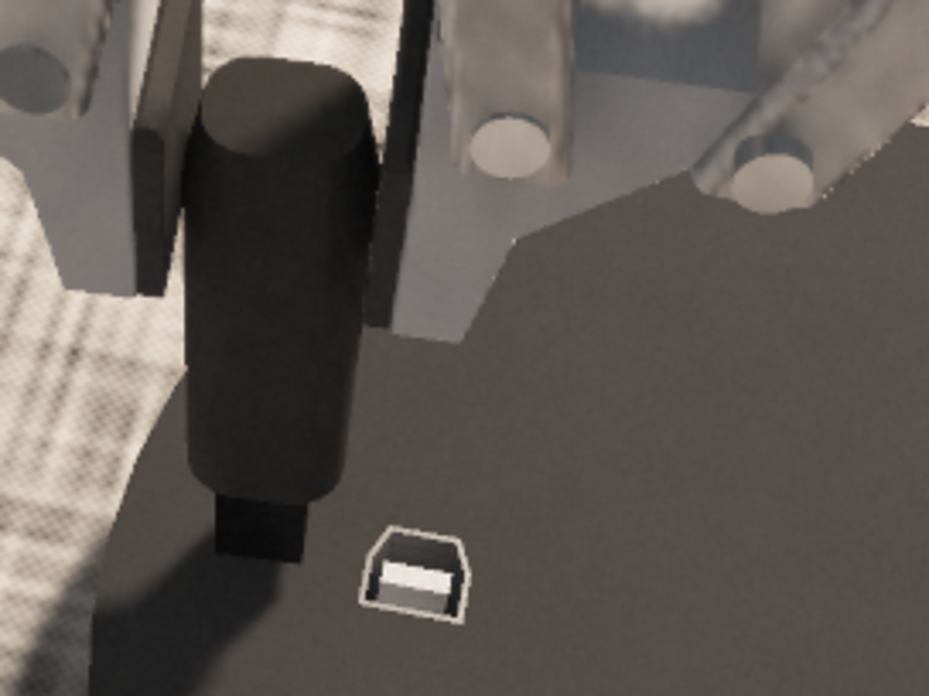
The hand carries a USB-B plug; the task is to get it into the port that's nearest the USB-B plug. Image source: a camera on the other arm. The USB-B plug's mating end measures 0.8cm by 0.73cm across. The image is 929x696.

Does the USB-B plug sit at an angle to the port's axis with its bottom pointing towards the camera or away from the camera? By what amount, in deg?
away, 2°

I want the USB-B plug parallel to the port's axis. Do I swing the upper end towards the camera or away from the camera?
away

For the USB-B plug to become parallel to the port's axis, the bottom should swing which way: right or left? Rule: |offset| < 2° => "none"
none

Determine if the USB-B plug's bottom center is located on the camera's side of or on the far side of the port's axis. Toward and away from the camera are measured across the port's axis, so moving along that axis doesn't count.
far side

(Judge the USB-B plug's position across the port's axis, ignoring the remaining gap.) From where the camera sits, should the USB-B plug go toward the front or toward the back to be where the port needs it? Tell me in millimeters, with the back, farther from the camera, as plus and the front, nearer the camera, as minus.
-1 mm

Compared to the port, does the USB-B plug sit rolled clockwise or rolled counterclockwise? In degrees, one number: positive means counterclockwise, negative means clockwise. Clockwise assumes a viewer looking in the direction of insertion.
4

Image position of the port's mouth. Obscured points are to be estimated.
(417, 573)

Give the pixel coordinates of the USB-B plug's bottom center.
(263, 525)

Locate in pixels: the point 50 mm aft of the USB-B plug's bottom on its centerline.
(283, 131)

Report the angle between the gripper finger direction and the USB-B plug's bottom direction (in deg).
2°

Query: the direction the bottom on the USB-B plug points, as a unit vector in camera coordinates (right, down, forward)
[-0.05, 0.38, 0.92]

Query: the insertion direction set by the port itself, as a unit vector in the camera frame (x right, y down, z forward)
[-0.06, 0.42, 0.91]

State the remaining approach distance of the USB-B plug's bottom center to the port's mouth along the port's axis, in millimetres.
3 mm

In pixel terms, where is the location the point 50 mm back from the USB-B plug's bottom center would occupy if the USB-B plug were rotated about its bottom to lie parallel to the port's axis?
(294, 108)

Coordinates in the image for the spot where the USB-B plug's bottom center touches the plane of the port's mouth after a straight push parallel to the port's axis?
(262, 541)

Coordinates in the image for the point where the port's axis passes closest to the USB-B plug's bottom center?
(421, 557)
